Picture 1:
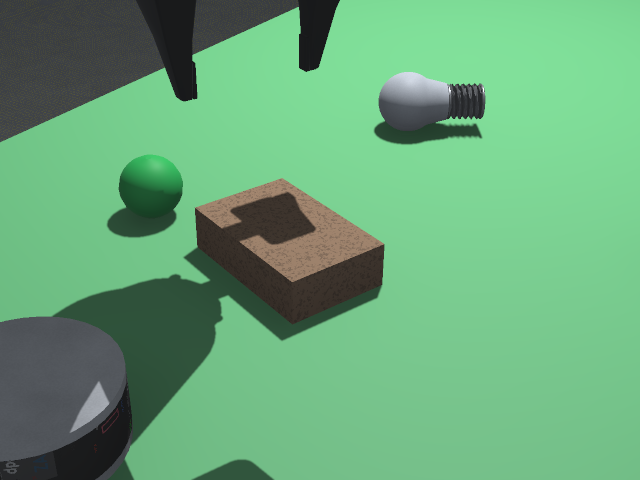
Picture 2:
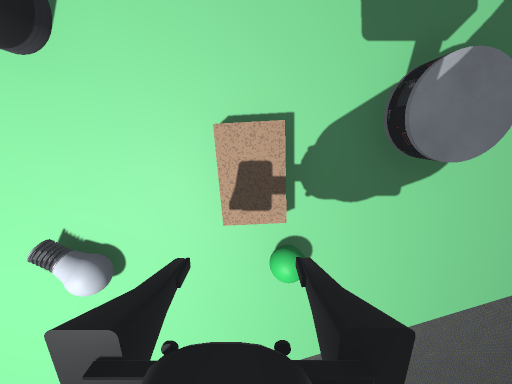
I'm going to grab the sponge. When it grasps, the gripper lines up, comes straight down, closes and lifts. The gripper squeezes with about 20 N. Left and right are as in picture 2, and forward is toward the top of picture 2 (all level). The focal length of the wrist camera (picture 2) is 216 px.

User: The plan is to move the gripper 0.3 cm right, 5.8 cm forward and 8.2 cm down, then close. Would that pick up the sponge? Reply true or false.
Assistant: true
